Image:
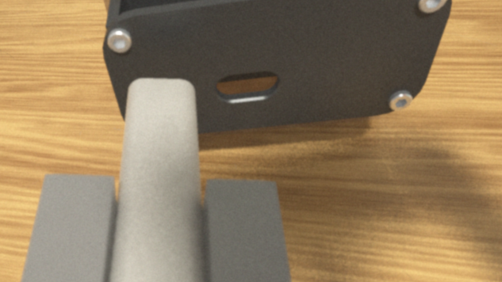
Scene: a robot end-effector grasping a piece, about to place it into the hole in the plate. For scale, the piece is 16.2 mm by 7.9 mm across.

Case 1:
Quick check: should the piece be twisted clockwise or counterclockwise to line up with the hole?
counterclockwise
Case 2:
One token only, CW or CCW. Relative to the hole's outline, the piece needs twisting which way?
CCW
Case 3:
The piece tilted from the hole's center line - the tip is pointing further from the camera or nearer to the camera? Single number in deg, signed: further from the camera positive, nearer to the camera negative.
5
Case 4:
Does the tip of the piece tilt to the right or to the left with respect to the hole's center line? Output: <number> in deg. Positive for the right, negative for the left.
-1
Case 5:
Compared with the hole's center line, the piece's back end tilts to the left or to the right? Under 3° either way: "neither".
neither
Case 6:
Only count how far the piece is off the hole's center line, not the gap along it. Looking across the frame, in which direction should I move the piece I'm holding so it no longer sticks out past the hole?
To the right.
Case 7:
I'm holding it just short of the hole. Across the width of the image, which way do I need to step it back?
To the right.
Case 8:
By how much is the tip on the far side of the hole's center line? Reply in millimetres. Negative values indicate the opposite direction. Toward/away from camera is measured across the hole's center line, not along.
-10.6
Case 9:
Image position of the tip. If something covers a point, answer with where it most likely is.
x=161, y=93
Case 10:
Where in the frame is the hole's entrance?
x=247, y=87
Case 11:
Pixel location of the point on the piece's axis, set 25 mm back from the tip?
x=160, y=162
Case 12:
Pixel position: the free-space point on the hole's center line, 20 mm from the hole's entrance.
x=254, y=139
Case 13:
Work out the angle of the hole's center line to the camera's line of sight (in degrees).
39°
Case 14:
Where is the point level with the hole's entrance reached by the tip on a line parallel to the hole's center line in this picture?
x=162, y=61
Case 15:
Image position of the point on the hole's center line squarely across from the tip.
x=251, y=119
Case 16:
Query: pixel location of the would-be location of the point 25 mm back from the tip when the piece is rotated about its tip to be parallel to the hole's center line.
x=158, y=170
